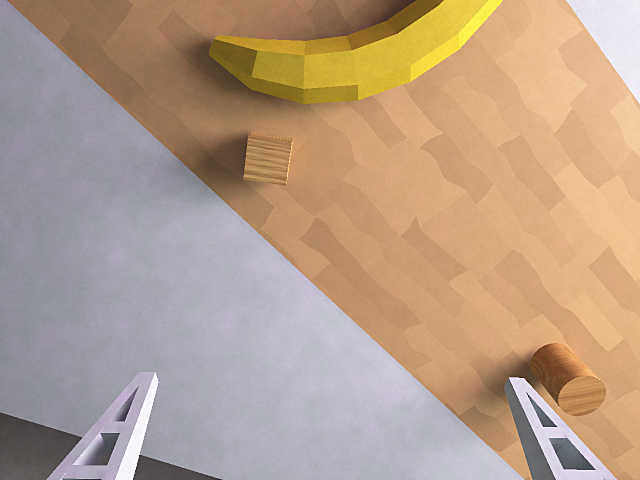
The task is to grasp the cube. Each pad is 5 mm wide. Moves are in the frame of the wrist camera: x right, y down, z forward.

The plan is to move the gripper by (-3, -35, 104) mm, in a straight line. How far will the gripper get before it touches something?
All the way

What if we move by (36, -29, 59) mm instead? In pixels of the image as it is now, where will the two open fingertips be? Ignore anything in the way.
(288, 269) and (534, 275)

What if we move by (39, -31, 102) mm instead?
(299, 260) and (501, 265)

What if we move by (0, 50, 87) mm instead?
(219, 425) and (435, 428)
